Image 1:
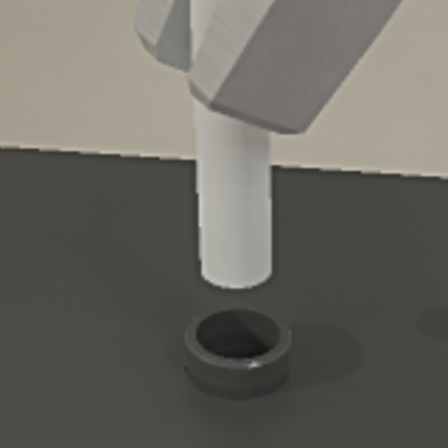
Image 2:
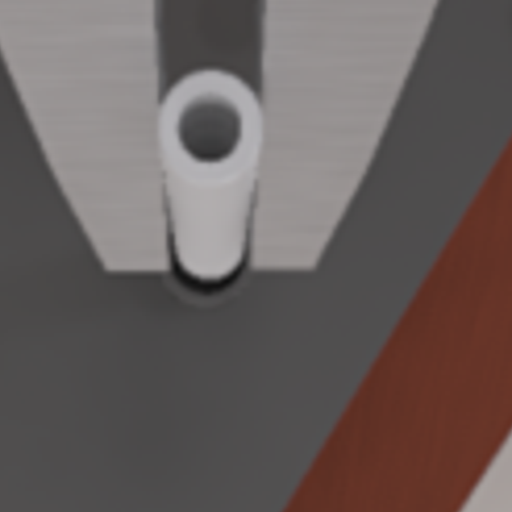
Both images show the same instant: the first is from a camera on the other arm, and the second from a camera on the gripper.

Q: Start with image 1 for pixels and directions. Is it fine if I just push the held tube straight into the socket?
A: Not yet. Swing the held tube's back end 2 degrees towards the camera, pivoting on its bottom. Then push it straight in.
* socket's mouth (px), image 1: [238, 333]
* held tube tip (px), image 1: [236, 269]
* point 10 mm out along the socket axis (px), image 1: [238, 273]
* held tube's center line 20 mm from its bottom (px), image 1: [232, 133]
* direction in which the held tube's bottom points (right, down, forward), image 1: [-0.05, 0.79, 0.61]
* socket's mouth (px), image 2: [206, 252]
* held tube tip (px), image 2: [210, 241]
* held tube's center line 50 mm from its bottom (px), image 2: [209, 151]
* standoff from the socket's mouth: 10.7 mm
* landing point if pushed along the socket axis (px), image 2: [206, 254]
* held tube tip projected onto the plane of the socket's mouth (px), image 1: [237, 334]
